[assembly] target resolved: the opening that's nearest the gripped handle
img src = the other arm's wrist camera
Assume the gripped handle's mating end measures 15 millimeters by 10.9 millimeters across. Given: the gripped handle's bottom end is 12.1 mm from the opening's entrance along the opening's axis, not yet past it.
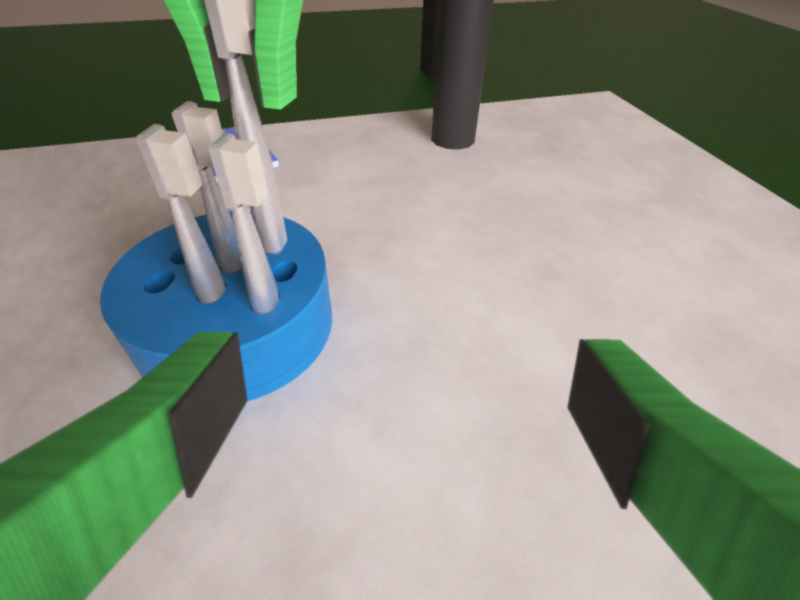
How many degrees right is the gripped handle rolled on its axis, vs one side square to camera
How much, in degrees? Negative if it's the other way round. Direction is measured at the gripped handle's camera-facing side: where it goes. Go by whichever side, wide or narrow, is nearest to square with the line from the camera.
-32
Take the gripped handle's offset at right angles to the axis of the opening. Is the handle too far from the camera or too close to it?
Too far from the camera, by 3.4 mm.
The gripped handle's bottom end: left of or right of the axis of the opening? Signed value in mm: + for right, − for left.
-1.7
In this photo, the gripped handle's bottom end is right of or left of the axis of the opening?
Left
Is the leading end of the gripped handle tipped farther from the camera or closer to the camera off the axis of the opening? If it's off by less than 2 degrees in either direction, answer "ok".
Farther
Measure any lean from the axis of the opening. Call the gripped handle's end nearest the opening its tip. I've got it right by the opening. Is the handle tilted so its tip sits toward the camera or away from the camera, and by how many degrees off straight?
Tip away from the camera, 4°
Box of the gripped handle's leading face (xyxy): [267, 243, 283, 255]
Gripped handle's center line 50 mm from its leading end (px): [255, 157]
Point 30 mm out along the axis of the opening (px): [273, 221]
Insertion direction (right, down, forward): [-0.02, 0.71, 0.71]
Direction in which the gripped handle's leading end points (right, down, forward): [-0.04, 0.67, 0.75]
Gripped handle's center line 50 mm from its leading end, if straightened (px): [253, 153]
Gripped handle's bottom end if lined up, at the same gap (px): [279, 252]
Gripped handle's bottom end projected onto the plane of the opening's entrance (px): [279, 267]
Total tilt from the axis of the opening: 4 degrees
